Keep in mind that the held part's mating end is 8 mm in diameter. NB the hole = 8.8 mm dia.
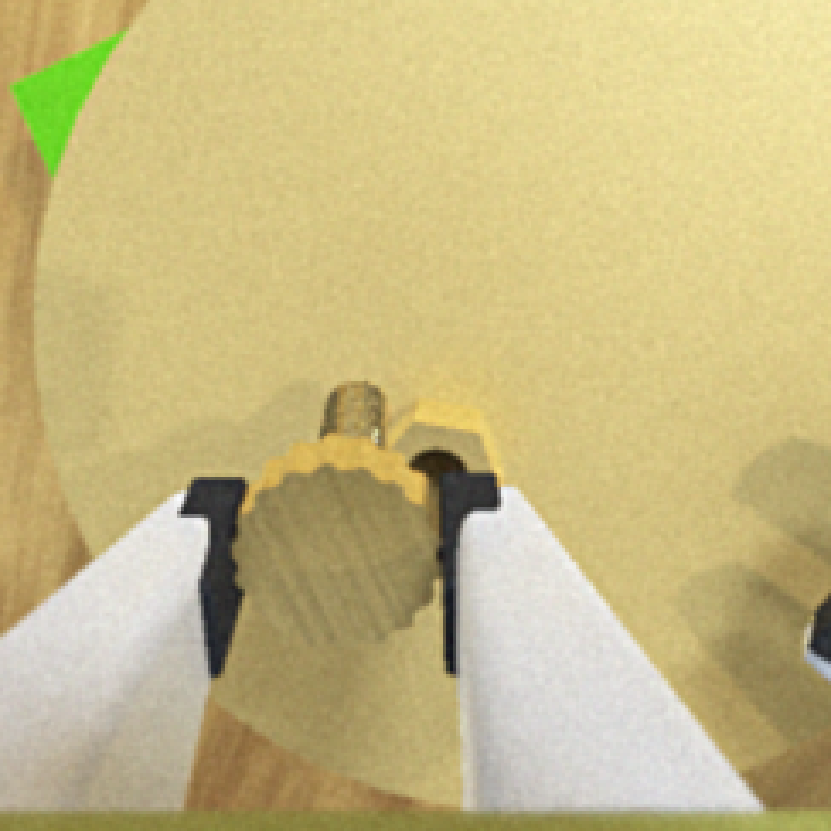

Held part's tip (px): (357, 408)
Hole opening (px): (436, 480)
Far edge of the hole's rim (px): (427, 509)
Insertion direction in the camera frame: [0.12, -0.38, 0.92]
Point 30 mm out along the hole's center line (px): (420, 576)
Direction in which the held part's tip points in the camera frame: [0.05, -0.46, 0.89]
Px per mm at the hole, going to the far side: 7.1
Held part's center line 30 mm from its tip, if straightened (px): (318, 497)

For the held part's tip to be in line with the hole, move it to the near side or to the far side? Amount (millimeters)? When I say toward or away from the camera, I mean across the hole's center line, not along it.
Far side, 9.5 mm

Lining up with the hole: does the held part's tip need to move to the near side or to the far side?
Far side

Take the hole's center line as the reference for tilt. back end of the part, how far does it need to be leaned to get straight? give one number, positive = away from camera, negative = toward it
-3°

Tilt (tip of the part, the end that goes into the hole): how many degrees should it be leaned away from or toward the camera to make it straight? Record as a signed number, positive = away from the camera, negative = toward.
3°

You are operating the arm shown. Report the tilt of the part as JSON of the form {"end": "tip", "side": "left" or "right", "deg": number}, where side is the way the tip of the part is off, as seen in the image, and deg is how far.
{"end": "tip", "side": "left", "deg": 5}

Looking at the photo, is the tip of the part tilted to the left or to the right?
To the left.
